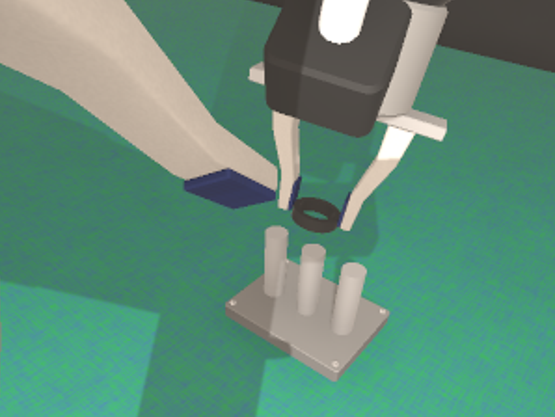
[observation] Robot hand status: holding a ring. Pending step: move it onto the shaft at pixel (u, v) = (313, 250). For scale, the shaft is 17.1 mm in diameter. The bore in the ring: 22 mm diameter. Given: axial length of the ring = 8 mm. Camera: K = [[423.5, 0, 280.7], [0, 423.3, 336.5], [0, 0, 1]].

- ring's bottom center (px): [314, 220]
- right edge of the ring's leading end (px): [337, 225]
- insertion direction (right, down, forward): [-0.05, 0.67, 0.74]
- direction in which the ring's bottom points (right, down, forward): [-0.19, 0.69, 0.70]
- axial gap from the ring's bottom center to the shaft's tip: 32.9 mm
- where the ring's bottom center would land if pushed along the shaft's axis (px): [309, 261]
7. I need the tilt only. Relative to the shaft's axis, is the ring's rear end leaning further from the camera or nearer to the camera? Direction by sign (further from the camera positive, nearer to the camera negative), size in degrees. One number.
+3
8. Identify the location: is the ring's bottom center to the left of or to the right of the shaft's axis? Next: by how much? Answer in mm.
2.2 mm left
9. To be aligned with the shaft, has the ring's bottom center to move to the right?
yes
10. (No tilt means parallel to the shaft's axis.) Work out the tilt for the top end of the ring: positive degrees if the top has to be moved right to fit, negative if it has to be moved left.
-8°
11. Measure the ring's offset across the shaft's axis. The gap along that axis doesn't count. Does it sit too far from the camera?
No.
